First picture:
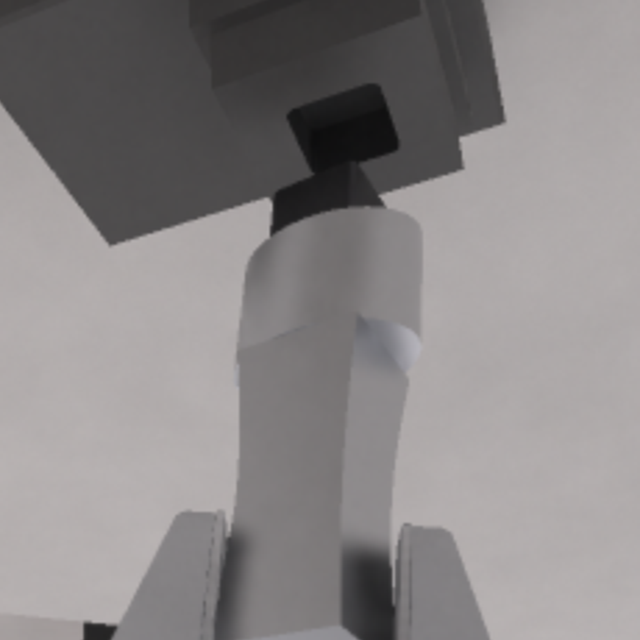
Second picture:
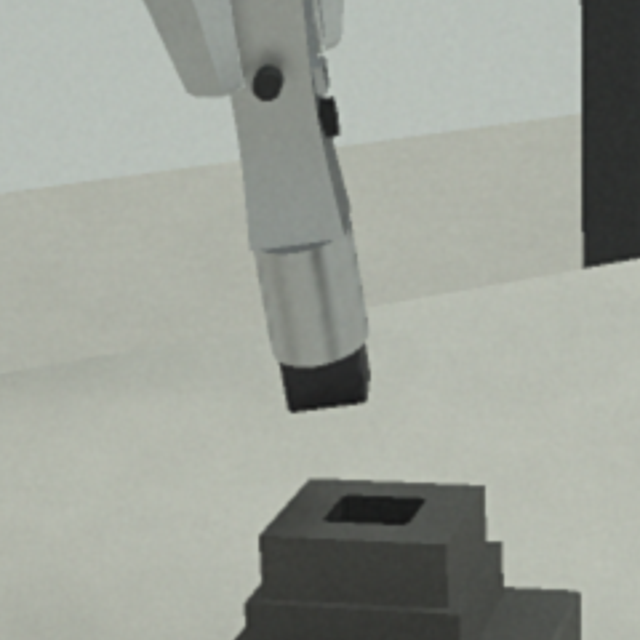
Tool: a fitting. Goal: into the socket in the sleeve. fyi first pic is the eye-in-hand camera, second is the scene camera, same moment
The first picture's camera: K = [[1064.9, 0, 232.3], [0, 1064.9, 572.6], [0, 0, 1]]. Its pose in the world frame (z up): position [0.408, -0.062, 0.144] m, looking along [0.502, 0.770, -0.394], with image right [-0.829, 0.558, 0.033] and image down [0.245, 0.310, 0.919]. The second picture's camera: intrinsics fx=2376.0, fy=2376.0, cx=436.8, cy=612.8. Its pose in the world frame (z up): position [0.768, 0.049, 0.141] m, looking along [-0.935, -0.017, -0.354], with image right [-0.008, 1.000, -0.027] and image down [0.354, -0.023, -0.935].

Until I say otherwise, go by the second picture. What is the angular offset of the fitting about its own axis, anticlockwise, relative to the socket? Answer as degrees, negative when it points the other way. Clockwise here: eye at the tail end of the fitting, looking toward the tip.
11
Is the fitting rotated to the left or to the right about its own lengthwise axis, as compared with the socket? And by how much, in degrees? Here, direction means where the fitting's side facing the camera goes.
11° right
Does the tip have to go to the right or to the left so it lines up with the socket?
right
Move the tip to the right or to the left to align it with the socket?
right
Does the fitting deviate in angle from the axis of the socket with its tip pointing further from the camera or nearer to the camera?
further
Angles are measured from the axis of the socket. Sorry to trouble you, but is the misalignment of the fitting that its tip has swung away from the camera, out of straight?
Yes
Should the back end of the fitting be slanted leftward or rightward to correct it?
It should be slanted rightward.
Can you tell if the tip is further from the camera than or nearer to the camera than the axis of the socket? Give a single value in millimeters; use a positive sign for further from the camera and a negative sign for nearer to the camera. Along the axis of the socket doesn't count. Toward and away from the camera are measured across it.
1
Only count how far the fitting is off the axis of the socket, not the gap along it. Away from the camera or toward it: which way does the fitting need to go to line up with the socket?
toward
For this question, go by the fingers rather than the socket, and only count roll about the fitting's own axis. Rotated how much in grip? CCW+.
+31°
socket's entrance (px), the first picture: (344, 131)
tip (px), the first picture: (335, 205)
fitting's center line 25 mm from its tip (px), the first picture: (323, 374)
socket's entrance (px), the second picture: (375, 509)
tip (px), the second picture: (330, 395)
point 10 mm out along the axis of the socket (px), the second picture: (372, 441)
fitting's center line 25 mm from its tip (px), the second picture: (299, 220)
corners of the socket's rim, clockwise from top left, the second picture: (343, 494), (427, 498), (407, 525), (320, 521)
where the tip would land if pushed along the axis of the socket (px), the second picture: (335, 509)
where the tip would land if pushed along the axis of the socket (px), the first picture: (325, 102)
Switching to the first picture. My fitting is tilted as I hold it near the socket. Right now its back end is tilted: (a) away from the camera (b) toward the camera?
b
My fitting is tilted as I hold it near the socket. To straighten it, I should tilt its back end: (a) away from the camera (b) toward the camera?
a
